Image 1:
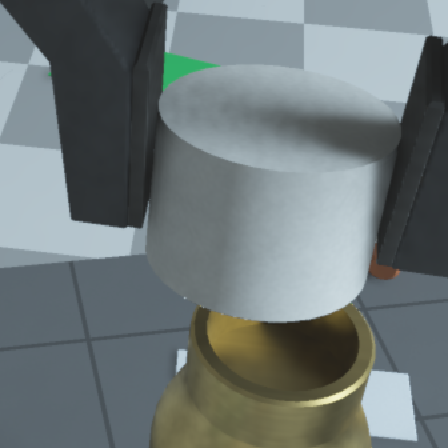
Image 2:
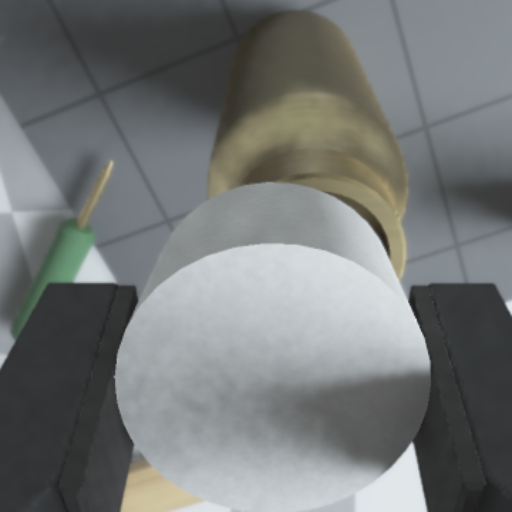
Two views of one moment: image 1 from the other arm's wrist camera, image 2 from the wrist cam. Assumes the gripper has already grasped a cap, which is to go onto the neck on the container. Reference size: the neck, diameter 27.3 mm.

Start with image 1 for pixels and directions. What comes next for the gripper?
Tilt the cap's rear end 8° toward the camera, pivoting on its leading end. Move the cap 6.0 mm right and 1.2 mm toward the camera. Then slide it straight on.
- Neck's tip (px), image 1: x=282, y=332
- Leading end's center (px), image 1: x=254, y=255
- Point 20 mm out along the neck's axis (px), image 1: x=304, y=230
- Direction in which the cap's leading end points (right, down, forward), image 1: [-0.05, 0.82, 0.57]
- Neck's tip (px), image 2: x=314, y=262
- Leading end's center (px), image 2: x=274, y=300
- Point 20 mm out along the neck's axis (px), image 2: x=323, y=342
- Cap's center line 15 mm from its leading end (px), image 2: x=274, y=357
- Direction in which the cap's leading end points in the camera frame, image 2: [-0.04, -0.43, 0.90]
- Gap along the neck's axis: 12.8 mm
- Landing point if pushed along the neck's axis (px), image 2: x=274, y=252
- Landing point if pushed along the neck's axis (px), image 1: x=243, y=319
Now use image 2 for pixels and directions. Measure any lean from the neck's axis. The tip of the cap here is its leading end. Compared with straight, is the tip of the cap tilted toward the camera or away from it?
The tip is tilted 8° away from the camera.
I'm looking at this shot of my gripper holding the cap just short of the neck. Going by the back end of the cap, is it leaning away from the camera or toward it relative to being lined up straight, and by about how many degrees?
Toward the camera, 8°
